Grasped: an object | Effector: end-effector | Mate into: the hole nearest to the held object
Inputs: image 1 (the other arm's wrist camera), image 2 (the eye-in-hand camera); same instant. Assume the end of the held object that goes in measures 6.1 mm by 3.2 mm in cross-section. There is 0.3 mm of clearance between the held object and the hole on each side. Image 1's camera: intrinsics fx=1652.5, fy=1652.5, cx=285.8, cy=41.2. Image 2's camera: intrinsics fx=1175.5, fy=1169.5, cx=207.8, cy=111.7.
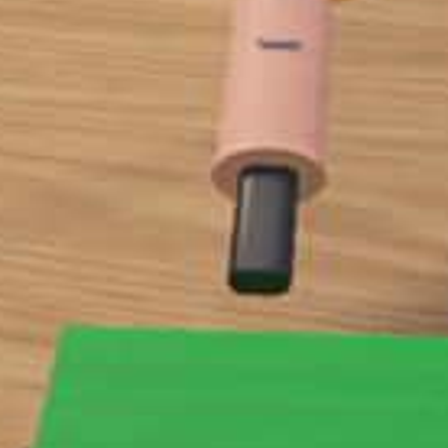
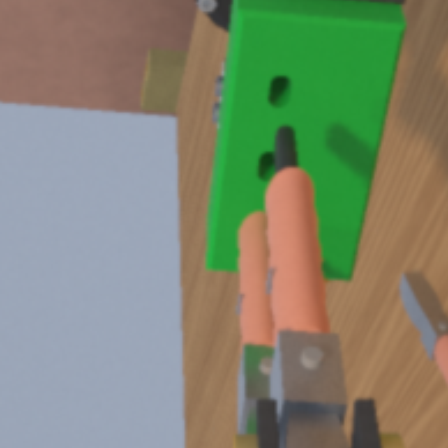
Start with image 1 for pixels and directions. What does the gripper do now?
It's lined up and straight, so guide it straight in.
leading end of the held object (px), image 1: [259, 283]
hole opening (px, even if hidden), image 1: [249, 403]
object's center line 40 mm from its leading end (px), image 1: [280, 48]
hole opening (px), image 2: [279, 91]
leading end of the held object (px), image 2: [284, 139]
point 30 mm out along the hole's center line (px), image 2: [288, 194]
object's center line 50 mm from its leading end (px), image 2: [303, 357]
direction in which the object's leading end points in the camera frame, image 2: [0.00, -0.54, 0.84]
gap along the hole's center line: 15 mm
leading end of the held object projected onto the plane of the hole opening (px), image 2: [280, 91]
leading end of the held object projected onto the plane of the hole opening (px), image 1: [248, 403]
